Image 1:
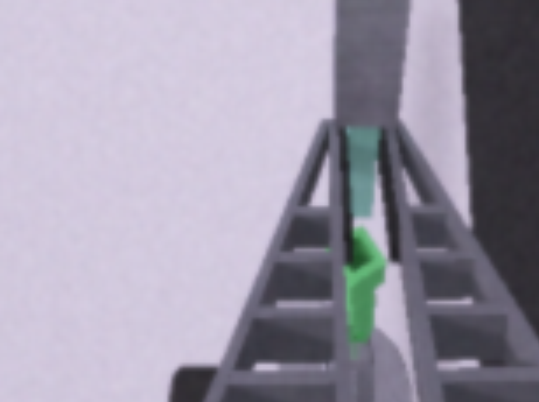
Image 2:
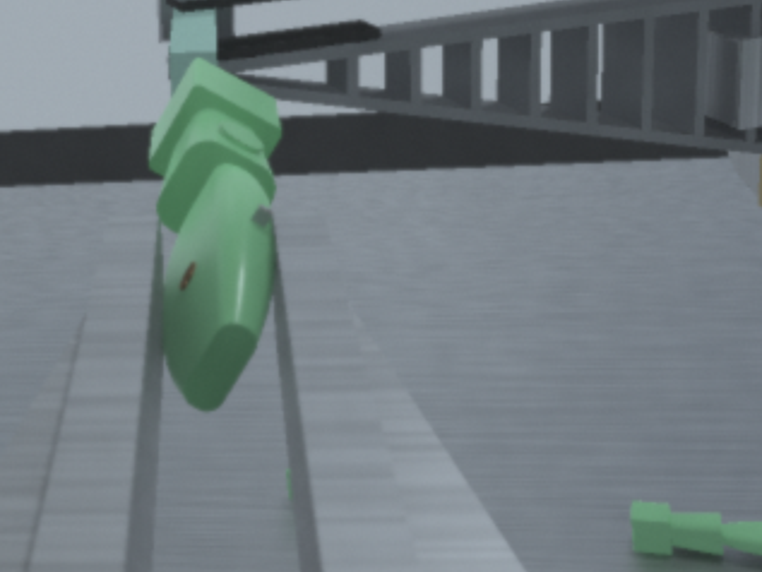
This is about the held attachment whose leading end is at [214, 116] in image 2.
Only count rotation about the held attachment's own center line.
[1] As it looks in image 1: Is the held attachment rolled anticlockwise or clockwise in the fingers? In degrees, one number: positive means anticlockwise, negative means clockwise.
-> 31
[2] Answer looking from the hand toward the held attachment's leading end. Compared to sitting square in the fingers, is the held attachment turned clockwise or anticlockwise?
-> clockwise
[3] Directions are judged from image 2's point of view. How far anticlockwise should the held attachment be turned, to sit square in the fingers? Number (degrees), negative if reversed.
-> 31
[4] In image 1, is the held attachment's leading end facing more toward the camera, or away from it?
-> toward
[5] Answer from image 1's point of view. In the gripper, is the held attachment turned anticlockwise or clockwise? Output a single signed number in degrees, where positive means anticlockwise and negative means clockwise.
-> 31
